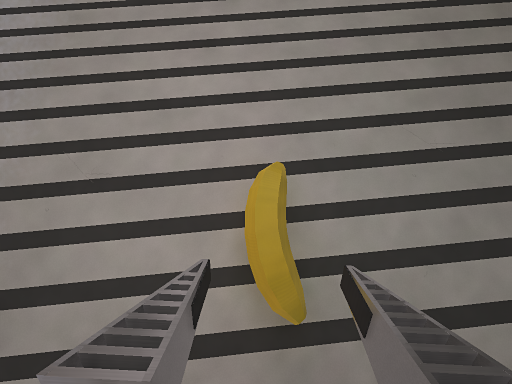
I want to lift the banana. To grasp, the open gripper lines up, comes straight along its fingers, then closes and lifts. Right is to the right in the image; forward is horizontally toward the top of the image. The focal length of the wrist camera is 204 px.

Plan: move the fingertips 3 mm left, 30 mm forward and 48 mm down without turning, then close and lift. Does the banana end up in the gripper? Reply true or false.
true
